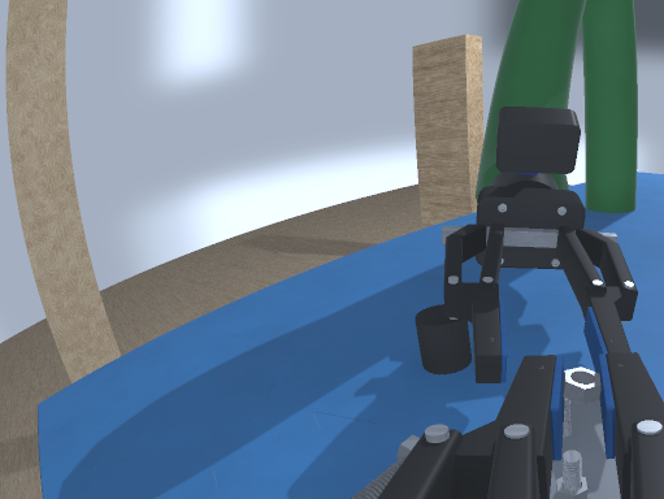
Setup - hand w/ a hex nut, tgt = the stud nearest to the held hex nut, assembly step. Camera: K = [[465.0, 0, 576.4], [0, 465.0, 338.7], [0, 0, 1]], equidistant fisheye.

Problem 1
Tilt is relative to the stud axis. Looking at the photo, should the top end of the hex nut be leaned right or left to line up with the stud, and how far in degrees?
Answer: Left, 9°
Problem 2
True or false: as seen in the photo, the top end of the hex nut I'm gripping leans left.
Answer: False
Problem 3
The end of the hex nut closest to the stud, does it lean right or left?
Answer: It leans left.
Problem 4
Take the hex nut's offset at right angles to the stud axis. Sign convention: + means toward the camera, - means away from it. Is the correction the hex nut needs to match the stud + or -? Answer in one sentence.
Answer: The correction is -.
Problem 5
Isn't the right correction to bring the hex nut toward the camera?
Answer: No
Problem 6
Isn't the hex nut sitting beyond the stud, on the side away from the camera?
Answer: No
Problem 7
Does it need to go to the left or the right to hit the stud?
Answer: left
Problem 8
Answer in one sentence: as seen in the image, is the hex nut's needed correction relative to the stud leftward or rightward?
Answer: Its needed correction is leftward.
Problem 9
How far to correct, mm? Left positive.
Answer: 2.3 mm
